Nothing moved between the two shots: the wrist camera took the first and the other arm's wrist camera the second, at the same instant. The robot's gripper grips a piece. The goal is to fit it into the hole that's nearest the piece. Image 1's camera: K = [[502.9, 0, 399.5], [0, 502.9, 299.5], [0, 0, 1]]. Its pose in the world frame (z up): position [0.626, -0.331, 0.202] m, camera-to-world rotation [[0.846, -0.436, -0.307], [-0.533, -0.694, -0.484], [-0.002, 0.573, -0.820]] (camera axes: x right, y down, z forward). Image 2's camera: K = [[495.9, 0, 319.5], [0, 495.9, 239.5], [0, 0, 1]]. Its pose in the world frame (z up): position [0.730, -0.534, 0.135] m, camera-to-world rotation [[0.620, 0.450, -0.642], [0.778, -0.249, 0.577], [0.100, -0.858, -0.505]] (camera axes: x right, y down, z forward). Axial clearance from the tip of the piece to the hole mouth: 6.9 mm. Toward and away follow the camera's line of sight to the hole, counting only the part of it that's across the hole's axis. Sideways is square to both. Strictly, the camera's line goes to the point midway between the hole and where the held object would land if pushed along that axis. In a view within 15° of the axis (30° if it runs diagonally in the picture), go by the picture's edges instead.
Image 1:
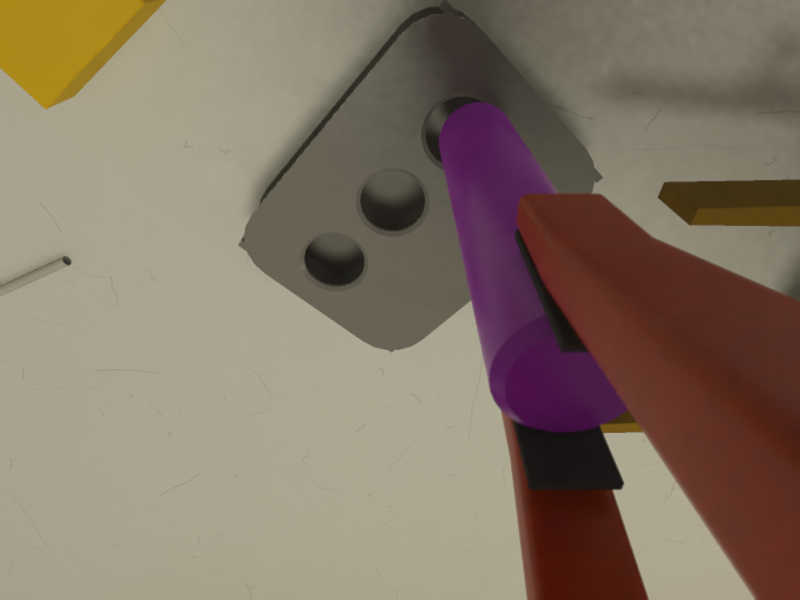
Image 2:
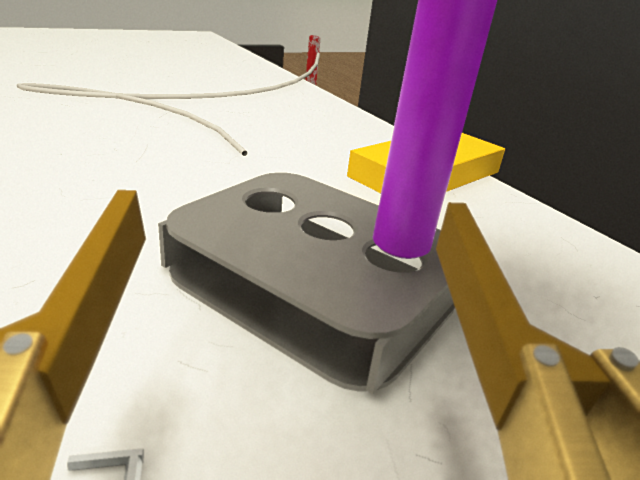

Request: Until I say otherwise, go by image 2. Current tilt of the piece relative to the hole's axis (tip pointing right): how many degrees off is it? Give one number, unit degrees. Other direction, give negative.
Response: -1
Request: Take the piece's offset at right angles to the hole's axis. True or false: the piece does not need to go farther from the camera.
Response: False
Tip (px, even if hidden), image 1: [474, 138]
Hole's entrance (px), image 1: [461, 134]
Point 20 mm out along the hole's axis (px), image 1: [467, 153]
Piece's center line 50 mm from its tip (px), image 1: [499, 197]
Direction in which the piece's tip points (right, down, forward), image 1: [0.00, -0.56, 0.83]
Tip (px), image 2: [400, 245]
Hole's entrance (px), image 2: [394, 254]
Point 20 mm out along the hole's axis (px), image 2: [402, 213]
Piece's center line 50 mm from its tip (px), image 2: [427, 129]
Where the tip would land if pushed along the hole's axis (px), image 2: [397, 259]
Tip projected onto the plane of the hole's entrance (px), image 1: [472, 132]
